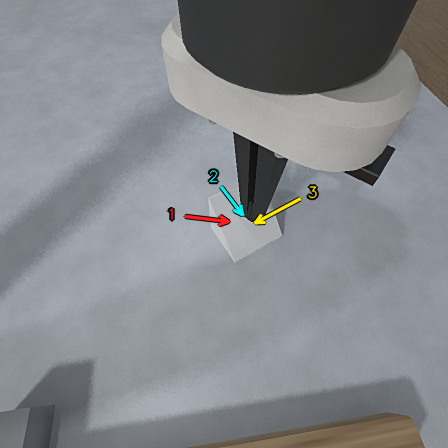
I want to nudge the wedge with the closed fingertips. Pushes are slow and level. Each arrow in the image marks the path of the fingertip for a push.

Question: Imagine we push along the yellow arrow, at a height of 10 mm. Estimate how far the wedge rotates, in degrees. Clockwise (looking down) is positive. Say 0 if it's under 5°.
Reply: 6

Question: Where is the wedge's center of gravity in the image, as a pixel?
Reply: (243, 217)
